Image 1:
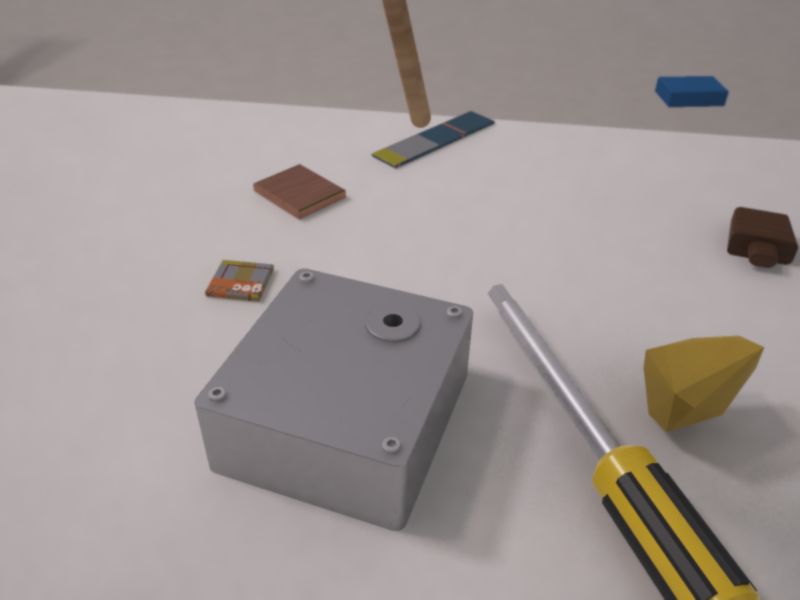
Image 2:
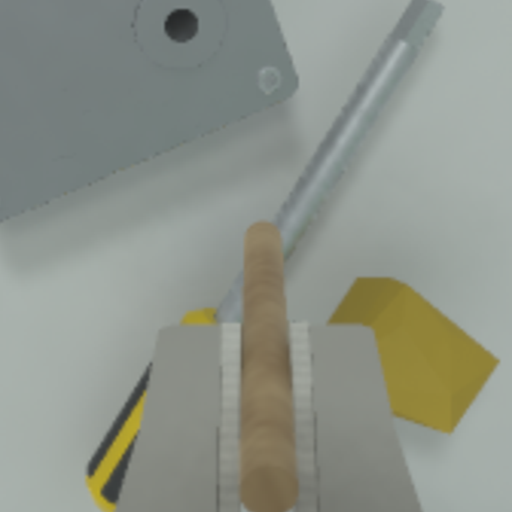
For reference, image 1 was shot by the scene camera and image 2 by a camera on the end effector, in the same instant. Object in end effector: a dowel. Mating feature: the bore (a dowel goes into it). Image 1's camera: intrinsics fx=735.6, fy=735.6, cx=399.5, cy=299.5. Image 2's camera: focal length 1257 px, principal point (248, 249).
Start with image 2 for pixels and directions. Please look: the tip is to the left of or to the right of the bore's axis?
Left
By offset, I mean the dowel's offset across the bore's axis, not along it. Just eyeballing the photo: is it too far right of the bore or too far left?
It's too far left.
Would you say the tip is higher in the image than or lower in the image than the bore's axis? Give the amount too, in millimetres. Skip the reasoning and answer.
Lower, 10.1 mm
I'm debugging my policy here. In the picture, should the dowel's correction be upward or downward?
Upward
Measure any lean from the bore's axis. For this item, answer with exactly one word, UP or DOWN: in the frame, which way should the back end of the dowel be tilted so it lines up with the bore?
DOWN
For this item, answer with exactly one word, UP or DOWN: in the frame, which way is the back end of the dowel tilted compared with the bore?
UP
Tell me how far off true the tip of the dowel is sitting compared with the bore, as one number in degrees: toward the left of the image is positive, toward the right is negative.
-13°
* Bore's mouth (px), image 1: (393, 320)
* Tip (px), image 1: (422, 126)
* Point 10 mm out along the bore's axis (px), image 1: (393, 295)
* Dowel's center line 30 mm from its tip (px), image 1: (395, 6)
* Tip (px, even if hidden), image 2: (262, 234)
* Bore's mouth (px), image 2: (181, 25)
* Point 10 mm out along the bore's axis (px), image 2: (192, 40)
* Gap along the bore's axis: 68.5 mm
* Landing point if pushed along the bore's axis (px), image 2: (173, 80)
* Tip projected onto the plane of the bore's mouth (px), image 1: (415, 337)
